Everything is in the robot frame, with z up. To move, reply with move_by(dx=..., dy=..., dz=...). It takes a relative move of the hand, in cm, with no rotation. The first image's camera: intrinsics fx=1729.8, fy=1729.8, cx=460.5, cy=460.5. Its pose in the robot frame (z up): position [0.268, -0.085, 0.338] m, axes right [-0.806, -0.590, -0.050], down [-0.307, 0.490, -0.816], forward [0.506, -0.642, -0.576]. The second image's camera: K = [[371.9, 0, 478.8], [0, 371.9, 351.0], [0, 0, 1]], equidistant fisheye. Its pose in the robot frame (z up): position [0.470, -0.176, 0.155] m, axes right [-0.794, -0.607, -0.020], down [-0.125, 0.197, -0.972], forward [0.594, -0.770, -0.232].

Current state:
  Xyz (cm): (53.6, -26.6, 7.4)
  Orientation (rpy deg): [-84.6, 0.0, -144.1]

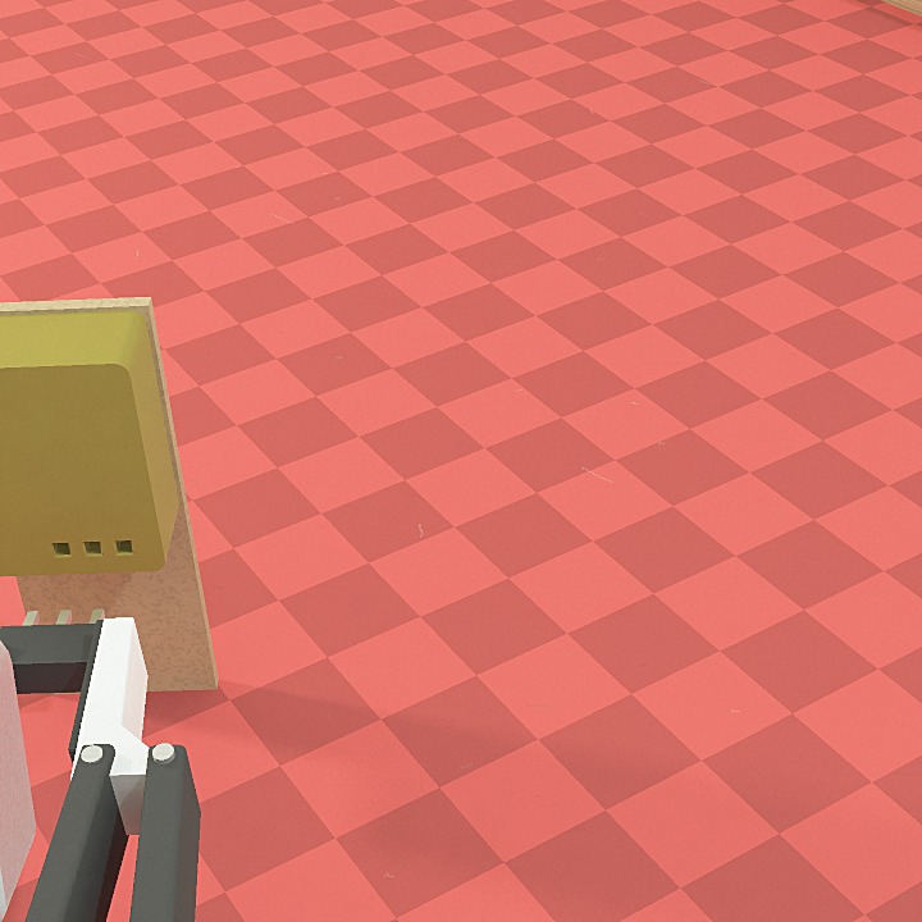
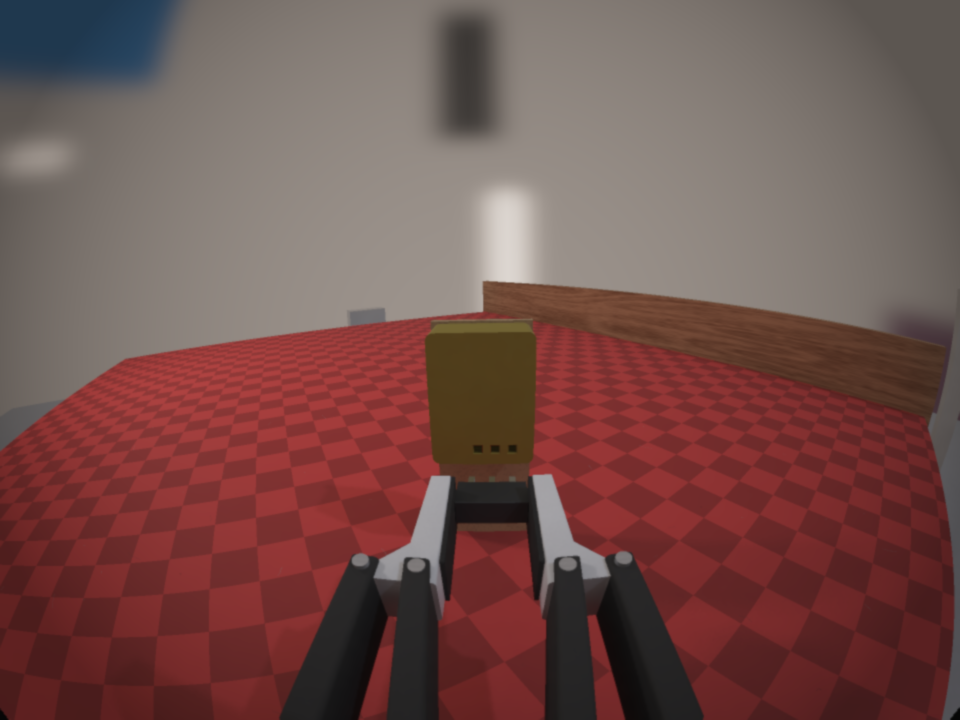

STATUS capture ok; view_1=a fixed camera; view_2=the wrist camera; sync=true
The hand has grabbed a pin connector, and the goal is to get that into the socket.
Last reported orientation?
[-84.6, 0.0, -144.1]

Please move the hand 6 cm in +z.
move_by(dx=0.0, dy=0.0, dz=6.0)

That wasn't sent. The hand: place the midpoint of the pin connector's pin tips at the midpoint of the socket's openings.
move_by(dx=1.4, dy=-2.2, dz=0.0)
